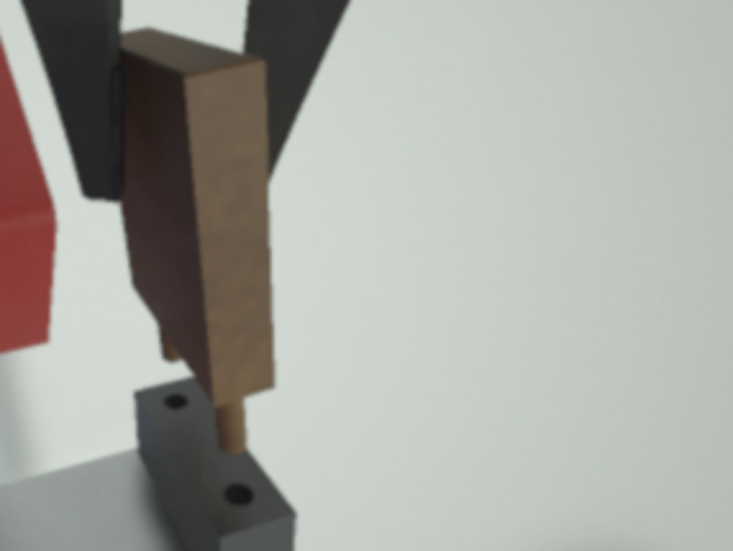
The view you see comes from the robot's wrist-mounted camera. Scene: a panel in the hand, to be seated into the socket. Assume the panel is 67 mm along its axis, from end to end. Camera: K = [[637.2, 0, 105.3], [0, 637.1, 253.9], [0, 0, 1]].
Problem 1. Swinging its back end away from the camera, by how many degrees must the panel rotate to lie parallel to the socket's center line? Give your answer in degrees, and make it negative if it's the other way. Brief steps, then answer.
Leading end at [200, 397]
50 mm back along its center line: [175, 156]
If it were straight, that would be at [197, 150]
The difference has a component of 4.5 px towards the camera
At about 1.75 px/mm, that's 4.5 / 1.75 = 2.6 mm
Its back end leans asin(2.6 / 50) = 3° that way, so its leading end points away from the camera
Final answer: 3

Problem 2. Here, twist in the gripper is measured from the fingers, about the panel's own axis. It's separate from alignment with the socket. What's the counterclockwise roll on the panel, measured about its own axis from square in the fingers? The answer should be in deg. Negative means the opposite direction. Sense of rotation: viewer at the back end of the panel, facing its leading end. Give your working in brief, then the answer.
Across its leading end, its midline runs from [188, 401] to [211, 393]
Square in the fingers, that would run from [187, 397] to [213, 397]
So it's rolled about 27° counterclockwise
Final answer: 27

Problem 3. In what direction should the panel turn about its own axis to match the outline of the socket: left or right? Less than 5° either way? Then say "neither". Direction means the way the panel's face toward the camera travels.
neither

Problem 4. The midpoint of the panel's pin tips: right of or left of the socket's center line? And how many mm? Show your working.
Leading end at [200, 397], socket at [204, 443]
Gap along the axis ≈ 9.8 mm
Pushed straight in, it lands at [200, 436]
Its miss has a component of 3.5 px left
Scale that way ≈ 5.02 px/mm
Offset = 3.5 / 5.02 = 0.7 mm
Final answer: Left, 0.7 mm

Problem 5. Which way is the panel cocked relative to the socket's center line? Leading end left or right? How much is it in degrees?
Right, 4°

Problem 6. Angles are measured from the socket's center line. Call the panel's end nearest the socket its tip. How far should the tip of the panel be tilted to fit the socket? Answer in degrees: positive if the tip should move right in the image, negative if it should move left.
-4°

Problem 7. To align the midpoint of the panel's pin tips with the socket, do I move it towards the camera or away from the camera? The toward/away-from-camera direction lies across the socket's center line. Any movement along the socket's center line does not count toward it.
Towards

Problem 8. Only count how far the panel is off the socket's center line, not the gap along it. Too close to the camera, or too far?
Too far.
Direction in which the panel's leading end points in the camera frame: [0.15, 0.88, 0.45]
